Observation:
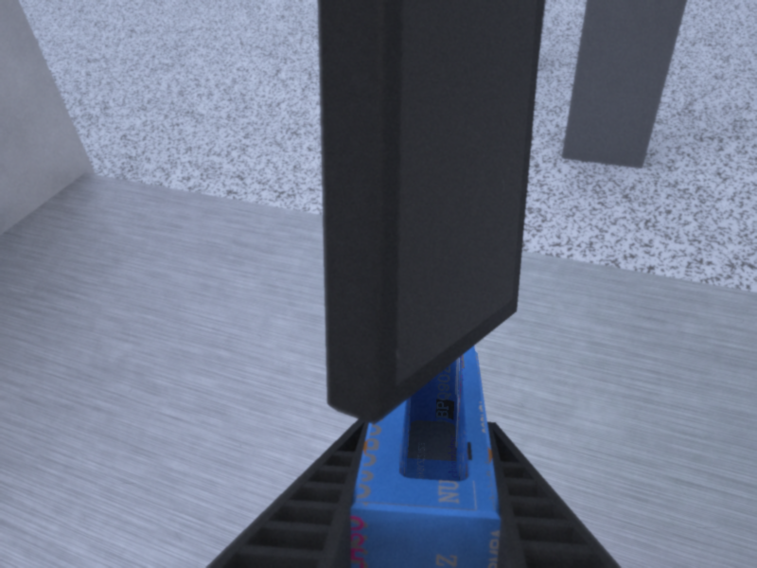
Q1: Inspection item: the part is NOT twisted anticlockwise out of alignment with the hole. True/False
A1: True
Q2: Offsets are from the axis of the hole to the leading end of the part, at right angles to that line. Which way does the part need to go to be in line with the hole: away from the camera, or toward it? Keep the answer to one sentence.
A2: It needs to go away from the camera.
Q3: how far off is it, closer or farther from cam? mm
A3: closer, 6.8 mm
